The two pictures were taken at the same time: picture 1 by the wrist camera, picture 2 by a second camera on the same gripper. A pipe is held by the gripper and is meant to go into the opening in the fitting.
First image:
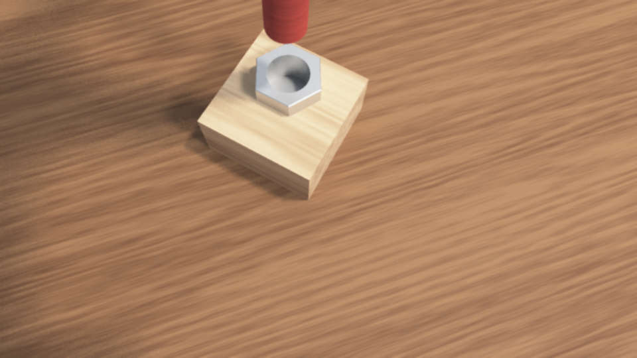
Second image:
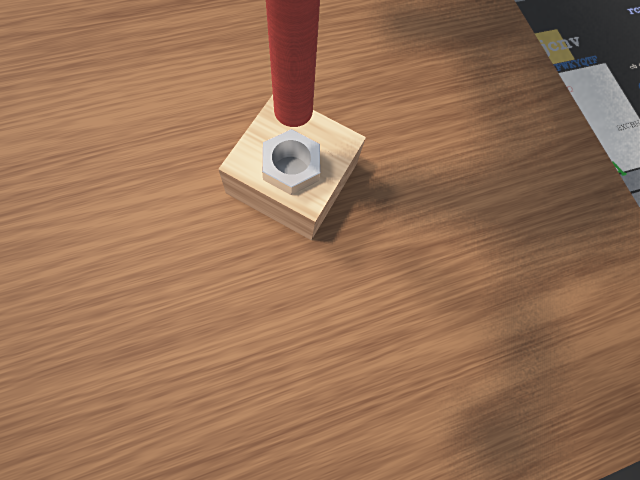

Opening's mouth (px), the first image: [288, 73]
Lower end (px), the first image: [285, 25]
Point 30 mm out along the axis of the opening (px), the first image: [286, 31]
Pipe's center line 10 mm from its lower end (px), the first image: [285, 7]
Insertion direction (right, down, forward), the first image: [-0.03, 0.35, 0.94]
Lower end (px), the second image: [293, 110]
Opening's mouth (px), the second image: [291, 157]
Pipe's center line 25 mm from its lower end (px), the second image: [293, 68]
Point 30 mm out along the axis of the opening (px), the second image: [292, 122]
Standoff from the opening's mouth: 36 mm
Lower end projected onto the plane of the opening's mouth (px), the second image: [291, 153]
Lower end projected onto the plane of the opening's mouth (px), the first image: [287, 77]

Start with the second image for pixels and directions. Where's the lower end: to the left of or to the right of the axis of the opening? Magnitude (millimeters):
0 mm

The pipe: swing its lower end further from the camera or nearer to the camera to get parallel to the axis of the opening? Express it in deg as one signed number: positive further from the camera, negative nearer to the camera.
1

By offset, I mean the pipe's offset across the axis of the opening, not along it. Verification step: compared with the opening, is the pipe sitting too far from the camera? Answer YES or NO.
YES

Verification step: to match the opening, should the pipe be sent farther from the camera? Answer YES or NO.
NO
